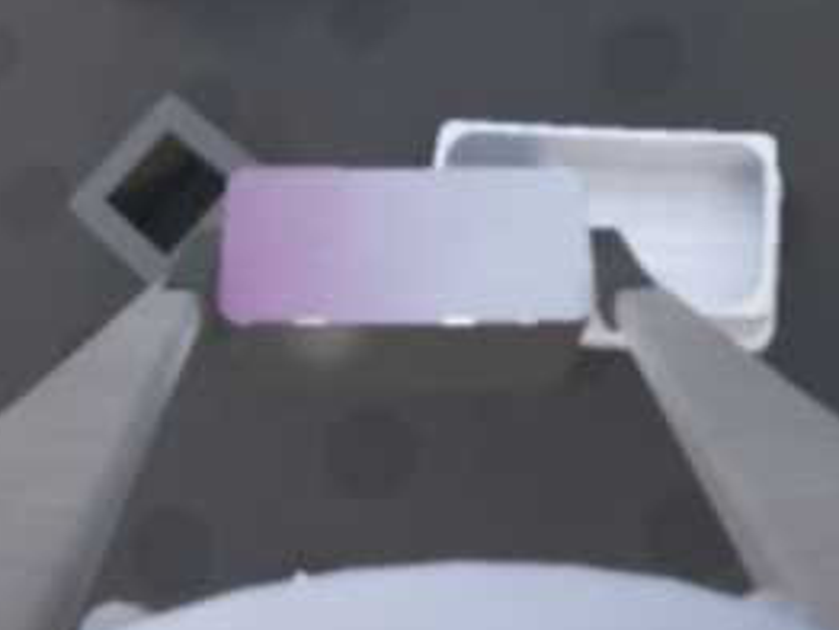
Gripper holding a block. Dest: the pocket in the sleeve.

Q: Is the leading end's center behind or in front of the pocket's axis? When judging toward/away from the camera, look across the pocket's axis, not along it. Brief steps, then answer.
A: Leading end at [404, 321], pocket at [598, 216]
Gap along the axis ≈ 9.4 mm
Pushed straight in, it lands at [414, 335]
Its miss has a component of 35.8 px toward the viewer
Scale that way ≈ 5.13 px/mm
Offset = 35.8 / 5.13 = 7.0 mm
Answer: In front

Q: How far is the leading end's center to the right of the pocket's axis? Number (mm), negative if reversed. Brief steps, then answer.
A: Leading end at [404, 321], pocket at [598, 216]
Gap along the axis ≈ 9.4 mm
Pushed straight in, it lands at [414, 335]
Its miss has a component of 216.5 px to the left
Scale that way ≈ 5.55 px/mm
Offset = 216.5 / 5.55 = 39.0 mm
Answer: -39.0

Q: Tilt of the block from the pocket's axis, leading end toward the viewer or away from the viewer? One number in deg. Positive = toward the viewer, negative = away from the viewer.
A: 3

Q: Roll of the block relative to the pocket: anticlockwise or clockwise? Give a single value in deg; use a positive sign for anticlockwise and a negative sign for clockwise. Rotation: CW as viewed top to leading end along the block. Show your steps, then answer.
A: Across its leading end, its midline runs from [243, 319] to [563, 318]
Matched to the pocket, that would run from [248, 292] to [563, 346]
So it's rolled about 11° anticlockwise
Answer: 11

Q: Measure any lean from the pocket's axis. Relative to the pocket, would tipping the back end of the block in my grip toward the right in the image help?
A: No

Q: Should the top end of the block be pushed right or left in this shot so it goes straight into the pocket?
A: Left.

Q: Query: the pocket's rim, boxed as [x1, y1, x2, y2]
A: [422, 128, 767, 308]

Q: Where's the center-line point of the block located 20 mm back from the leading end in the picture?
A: [405, 272]

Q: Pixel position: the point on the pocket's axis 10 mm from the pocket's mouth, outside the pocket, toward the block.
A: [594, 196]

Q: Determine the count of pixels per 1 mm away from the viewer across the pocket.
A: 5.1

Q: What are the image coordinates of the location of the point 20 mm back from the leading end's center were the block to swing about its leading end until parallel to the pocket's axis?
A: [377, 288]
